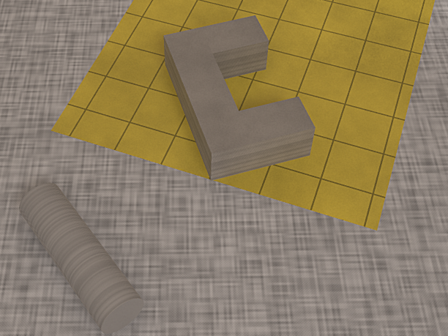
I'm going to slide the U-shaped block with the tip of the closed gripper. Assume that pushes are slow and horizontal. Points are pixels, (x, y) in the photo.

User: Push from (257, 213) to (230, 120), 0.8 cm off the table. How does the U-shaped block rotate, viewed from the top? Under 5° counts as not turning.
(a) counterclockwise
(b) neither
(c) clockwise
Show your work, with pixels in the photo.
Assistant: In the photo, it goes mostly up.
The center of mass is at (226, 95). Projected to the push's height, it's at (225, 101).
The push's line passes through the center of mass.
Pushing up, through the center of mass, slides it with almost no turn.
Answer: b
